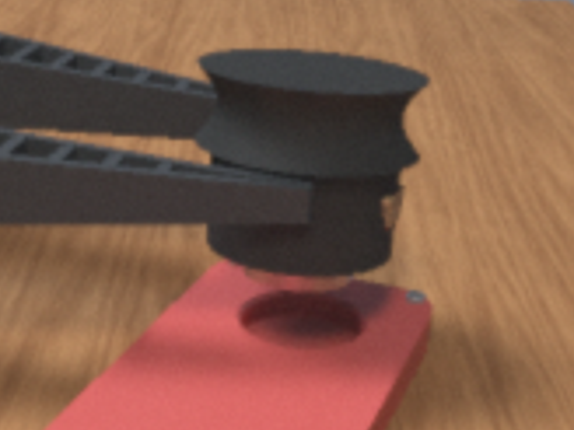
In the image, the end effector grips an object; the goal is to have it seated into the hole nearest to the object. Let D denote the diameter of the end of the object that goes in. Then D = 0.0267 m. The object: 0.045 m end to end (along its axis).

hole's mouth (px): [302, 318]
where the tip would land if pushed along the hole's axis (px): [293, 316]
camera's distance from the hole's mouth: 26.8 cm
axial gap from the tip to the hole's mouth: 11.4 mm
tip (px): [297, 272]
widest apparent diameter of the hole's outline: 122 px
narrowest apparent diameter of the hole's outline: 54 px
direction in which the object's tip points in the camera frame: [-0.08, 0.87, 0.50]
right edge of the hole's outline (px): [362, 323]
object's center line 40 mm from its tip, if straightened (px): [310, 97]
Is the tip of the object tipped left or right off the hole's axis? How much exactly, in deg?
0°
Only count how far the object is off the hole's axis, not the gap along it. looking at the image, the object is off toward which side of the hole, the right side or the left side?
the left side
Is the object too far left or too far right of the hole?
left
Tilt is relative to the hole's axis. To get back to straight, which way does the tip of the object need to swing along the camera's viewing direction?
Away from the camera
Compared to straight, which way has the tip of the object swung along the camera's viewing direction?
Toward the camera
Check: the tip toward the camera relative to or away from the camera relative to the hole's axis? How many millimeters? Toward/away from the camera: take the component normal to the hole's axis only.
away, 0.7 mm
